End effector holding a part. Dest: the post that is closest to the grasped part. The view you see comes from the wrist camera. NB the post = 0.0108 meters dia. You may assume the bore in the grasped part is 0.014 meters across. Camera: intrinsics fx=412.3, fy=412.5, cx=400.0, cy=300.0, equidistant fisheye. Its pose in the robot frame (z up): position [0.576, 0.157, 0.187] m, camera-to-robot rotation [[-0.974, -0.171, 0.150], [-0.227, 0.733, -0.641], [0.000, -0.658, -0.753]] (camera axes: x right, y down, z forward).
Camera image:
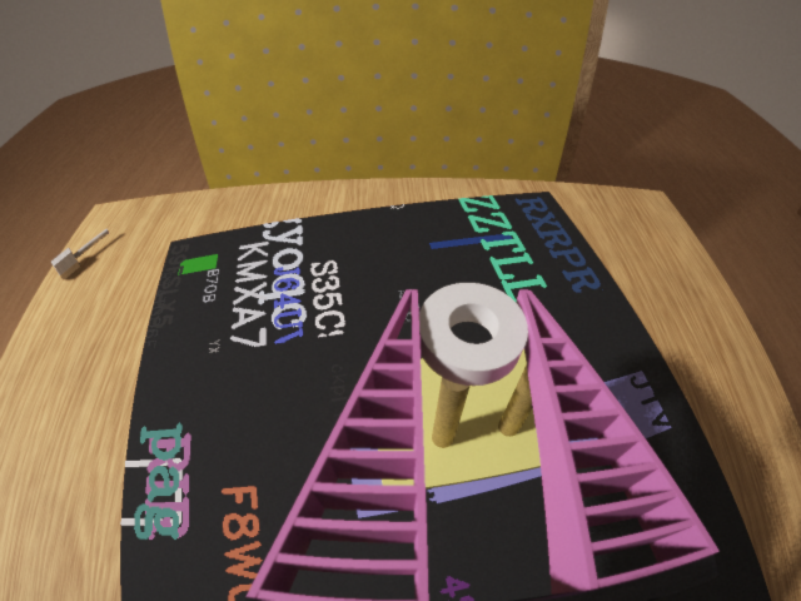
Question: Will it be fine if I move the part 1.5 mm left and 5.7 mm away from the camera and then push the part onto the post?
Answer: Yes. It's already straight, so go ahead.

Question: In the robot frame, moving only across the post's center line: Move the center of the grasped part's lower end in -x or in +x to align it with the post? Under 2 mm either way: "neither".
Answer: neither

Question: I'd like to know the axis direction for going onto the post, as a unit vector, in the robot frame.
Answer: [0.00, 0.00, -1.00]

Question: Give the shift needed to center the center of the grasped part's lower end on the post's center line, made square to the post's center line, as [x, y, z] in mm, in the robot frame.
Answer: [1.2, -5.8, 0.0]

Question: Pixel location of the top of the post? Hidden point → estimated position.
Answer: [456, 377]

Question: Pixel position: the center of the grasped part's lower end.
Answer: [469, 340]

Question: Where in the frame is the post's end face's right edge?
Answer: [471, 381]

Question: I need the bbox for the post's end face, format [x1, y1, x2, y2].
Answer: [441, 365, 471, 391]

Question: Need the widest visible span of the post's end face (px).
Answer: 30

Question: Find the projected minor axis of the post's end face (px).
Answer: 26

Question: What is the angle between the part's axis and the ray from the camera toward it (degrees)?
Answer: 37

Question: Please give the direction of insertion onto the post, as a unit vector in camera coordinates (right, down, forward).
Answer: [0.00, 0.66, 0.75]

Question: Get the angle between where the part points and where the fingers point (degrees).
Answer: 90

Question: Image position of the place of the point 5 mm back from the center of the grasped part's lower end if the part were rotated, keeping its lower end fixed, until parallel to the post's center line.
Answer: [472, 330]

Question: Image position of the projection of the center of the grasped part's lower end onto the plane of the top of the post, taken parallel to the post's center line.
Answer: [457, 392]
